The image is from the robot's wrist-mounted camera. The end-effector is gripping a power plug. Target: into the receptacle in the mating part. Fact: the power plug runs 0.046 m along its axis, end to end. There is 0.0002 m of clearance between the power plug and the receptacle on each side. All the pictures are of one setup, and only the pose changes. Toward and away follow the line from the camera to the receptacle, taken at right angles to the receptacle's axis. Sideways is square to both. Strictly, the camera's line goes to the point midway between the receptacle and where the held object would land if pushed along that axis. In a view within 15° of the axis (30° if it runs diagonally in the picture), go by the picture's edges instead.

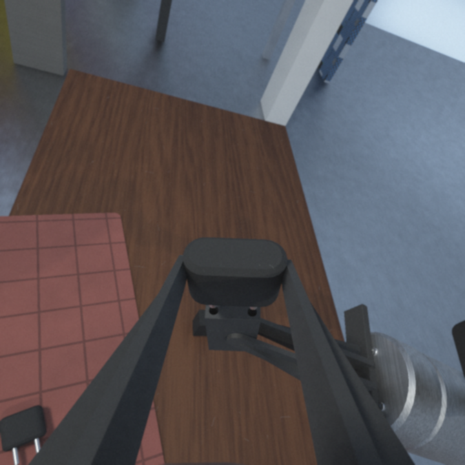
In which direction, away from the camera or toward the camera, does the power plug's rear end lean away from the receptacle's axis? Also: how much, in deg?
0°
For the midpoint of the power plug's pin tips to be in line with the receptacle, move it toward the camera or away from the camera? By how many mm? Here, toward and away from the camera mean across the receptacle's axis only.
0.0 mm
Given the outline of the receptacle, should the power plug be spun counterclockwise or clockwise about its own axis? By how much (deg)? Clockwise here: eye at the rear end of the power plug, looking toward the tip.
0°

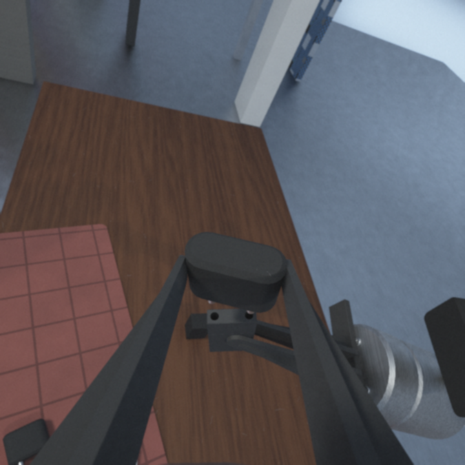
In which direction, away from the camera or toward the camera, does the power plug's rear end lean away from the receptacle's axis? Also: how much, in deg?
0°
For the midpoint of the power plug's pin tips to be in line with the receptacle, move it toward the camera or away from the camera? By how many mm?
away, 5.8 mm
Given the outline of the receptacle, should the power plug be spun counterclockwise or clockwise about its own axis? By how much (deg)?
counterclockwise, 17°

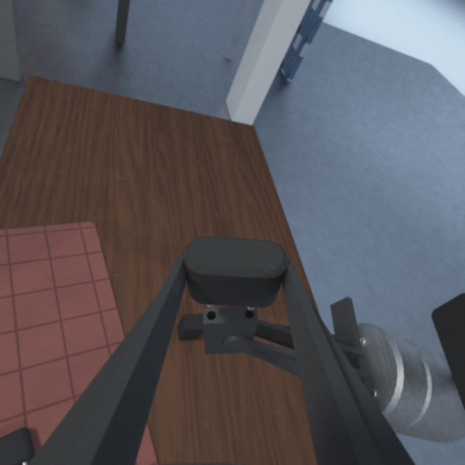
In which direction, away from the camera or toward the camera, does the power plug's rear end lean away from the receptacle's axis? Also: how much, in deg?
0°
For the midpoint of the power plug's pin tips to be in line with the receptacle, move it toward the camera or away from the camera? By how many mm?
toward, 0.1 mm
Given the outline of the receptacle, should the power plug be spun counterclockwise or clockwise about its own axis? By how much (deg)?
counterclockwise, 6°

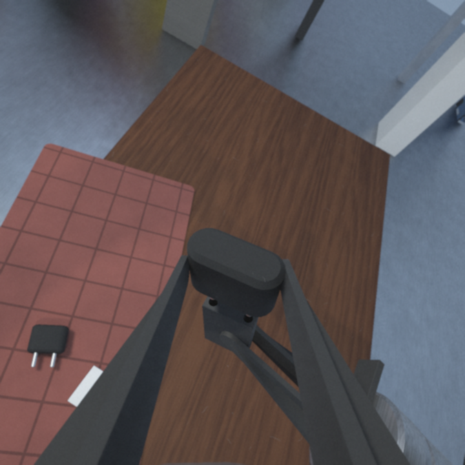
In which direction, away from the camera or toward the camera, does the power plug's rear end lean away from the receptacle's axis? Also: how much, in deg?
0°
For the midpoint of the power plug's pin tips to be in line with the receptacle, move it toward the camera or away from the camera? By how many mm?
toward, 0.1 mm
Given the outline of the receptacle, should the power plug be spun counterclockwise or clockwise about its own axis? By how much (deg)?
0°

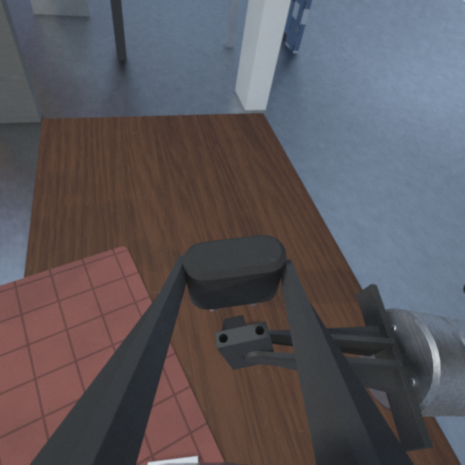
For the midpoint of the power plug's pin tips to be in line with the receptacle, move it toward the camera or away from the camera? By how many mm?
toward, 7.7 mm
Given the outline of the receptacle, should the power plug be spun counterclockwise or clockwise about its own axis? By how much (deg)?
0°

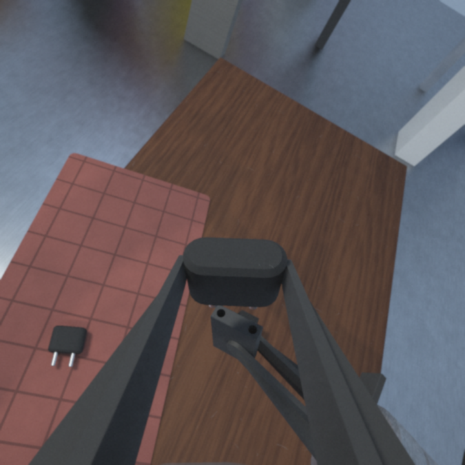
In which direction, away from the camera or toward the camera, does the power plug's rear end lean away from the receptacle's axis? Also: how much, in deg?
0°
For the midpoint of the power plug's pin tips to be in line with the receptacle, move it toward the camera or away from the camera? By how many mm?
away, 0.9 mm
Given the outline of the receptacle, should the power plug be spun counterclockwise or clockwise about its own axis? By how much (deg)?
clockwise, 26°

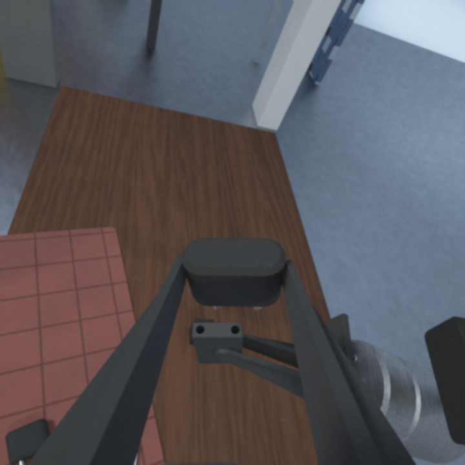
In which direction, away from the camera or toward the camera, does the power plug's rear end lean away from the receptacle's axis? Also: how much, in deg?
away, 1°
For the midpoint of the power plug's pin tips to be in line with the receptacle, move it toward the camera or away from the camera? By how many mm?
toward, 0.2 mm
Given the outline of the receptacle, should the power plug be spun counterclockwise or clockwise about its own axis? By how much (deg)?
counterclockwise, 2°

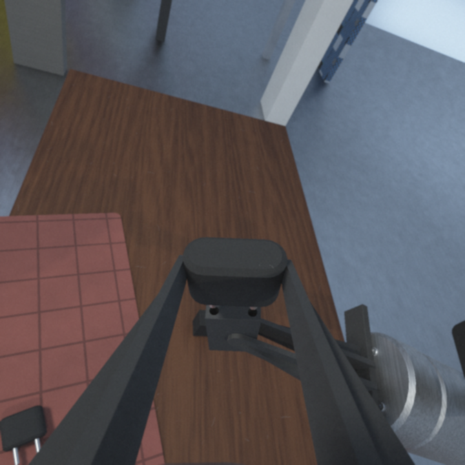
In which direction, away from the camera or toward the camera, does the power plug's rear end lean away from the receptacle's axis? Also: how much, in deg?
0°
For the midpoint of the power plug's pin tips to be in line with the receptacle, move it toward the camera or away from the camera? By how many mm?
0.0 mm
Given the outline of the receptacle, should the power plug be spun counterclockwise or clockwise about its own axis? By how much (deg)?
0°
